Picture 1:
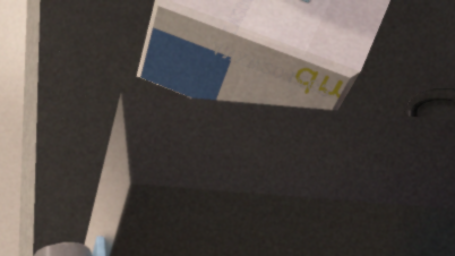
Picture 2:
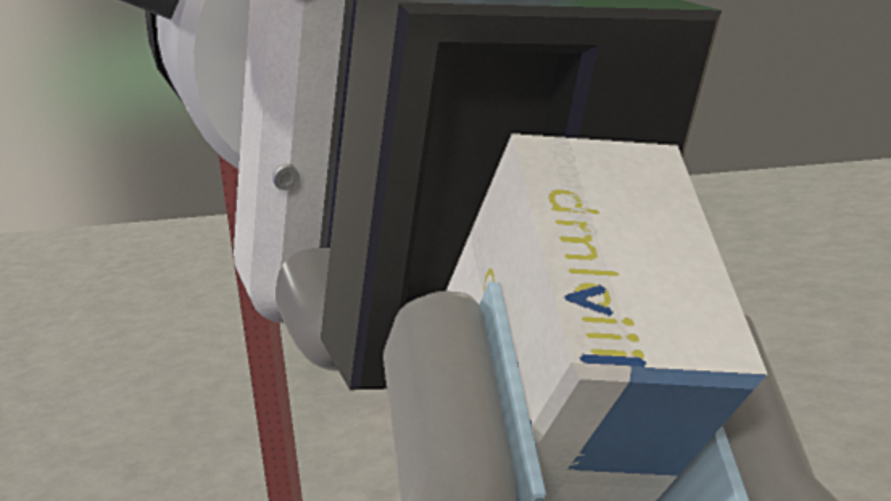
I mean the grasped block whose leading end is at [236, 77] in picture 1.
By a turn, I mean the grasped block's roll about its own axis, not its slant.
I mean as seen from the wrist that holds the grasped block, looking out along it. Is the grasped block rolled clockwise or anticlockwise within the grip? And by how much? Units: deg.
0°
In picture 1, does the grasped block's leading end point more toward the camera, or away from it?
toward
